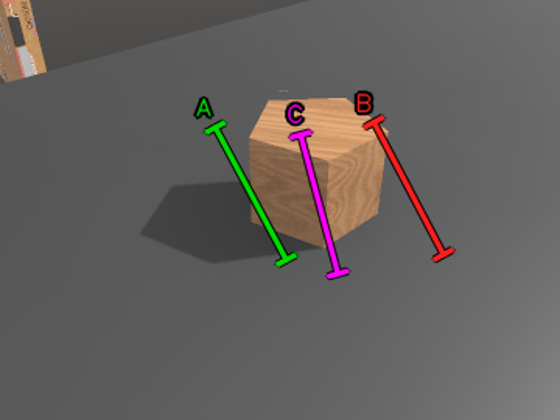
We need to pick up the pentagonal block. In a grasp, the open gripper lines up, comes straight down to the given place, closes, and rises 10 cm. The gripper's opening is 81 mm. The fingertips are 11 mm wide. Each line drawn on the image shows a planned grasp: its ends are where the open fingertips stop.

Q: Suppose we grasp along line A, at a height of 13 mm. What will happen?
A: A finger catches its edge, and pushes it aside.
